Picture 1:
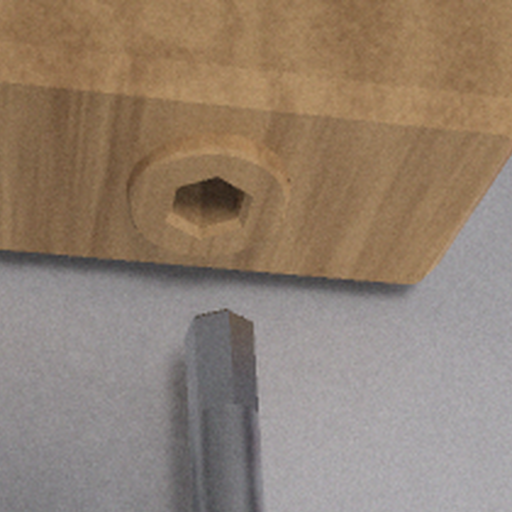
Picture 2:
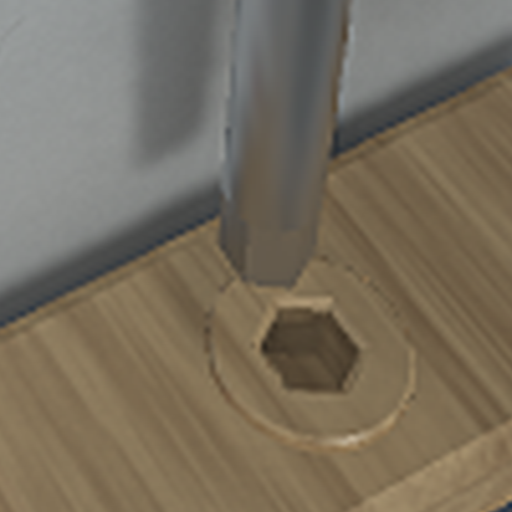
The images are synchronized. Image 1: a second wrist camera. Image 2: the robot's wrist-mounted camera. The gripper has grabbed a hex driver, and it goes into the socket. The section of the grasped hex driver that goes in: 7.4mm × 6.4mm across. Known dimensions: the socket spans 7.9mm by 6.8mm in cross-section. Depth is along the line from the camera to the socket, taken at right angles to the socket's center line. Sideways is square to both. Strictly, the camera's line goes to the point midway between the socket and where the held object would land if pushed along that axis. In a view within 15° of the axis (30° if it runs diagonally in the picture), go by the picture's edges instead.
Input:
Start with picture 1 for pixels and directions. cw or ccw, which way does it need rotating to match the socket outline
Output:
ccw
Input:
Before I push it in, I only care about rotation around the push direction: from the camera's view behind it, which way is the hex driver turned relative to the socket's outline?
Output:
Clockwise
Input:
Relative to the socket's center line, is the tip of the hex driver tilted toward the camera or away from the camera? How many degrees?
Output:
toward, 1°
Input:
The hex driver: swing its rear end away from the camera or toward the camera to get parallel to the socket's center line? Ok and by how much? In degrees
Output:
toward, 1°
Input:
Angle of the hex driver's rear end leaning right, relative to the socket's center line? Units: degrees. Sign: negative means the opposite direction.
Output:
3
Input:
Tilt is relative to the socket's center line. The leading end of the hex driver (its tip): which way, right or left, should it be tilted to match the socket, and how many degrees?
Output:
Right, 3°
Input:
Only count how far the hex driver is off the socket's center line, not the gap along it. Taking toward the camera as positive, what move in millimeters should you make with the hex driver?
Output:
5 mm
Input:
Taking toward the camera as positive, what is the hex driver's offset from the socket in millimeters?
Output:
-5 mm
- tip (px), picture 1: (218, 325)
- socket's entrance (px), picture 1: (208, 209)
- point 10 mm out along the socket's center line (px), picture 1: (208, 308)
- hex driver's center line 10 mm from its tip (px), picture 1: (223, 421)
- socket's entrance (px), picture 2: (310, 343)
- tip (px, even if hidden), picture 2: (265, 251)
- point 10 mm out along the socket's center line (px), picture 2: (326, 282)
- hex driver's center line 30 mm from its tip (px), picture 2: (289, 41)
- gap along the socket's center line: 9 mm
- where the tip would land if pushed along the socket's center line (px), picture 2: (254, 306)
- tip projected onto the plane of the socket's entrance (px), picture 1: (218, 240)
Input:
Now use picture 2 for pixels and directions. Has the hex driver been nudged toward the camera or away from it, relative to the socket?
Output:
Away from it
